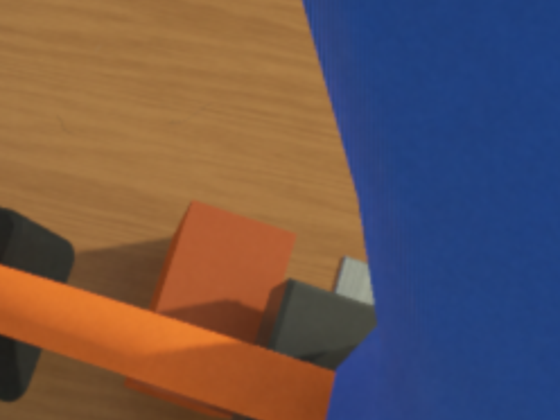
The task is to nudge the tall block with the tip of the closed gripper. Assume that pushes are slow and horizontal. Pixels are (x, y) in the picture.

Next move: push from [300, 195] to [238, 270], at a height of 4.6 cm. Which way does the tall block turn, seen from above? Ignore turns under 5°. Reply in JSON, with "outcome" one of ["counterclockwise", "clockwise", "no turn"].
{"outcome": "no turn"}
